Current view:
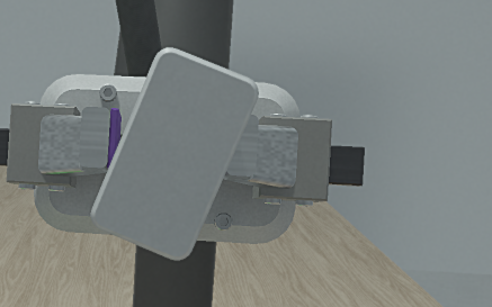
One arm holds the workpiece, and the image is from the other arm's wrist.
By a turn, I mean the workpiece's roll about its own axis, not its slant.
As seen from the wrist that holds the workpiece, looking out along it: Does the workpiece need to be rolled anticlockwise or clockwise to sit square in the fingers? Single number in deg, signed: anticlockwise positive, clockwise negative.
-19
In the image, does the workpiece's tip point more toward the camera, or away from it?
toward
